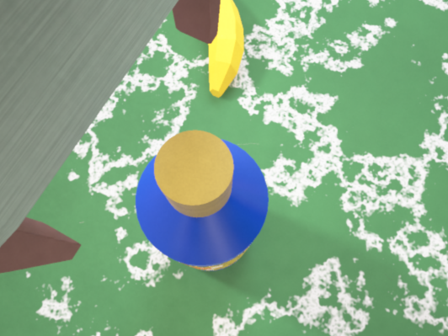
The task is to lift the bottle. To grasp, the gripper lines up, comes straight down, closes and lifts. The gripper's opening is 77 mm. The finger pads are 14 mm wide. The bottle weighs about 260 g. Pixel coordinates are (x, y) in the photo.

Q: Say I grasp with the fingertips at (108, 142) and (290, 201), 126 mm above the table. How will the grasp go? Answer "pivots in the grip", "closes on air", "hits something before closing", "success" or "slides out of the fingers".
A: success
